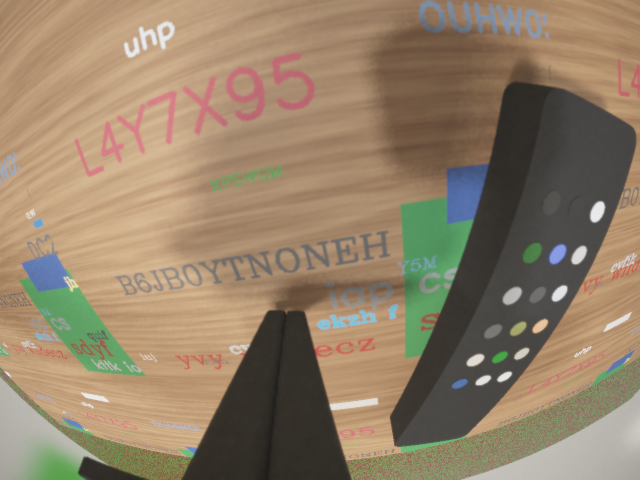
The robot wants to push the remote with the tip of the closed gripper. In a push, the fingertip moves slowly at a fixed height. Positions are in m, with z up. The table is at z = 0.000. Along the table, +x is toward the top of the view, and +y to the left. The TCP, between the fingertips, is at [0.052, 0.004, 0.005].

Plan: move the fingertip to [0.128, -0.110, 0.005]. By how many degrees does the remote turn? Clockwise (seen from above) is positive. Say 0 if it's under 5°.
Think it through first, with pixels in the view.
The push goes from [286, 316] to [613, 126].
In the view, it goes mostly right.
The center of mass is at [494, 332]. Projected to the push's height, it's at [490, 325].
The push's line passes above the center of mass.
Pushing right, above the center of mass, turns it clockwise.
Answer: 26
